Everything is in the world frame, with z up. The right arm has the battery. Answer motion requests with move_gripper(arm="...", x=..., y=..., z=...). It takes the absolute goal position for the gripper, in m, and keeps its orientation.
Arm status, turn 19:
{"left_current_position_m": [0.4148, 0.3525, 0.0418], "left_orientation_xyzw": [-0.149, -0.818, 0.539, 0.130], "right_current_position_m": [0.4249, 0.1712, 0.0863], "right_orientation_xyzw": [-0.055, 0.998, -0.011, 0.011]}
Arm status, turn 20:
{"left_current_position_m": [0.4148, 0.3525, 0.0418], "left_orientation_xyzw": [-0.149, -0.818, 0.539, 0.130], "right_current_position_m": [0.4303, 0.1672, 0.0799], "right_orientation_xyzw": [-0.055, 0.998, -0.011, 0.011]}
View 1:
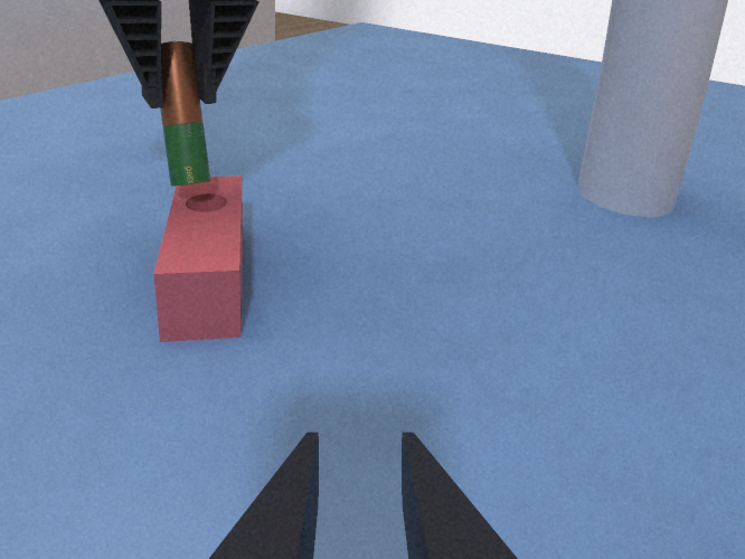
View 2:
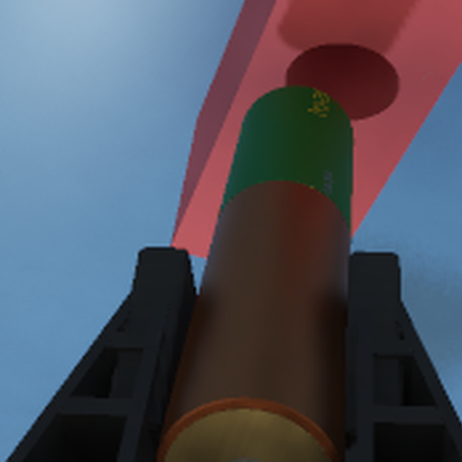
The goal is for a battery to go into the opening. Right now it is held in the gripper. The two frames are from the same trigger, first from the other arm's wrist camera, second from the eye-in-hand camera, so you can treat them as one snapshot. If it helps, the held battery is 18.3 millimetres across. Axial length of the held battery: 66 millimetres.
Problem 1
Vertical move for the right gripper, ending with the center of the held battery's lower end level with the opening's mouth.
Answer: move_gripper(arm="right", x=0.4303, y=0.1672, z=0.0687)
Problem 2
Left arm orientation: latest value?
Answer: [-0.149, -0.818, 0.539, 0.130]
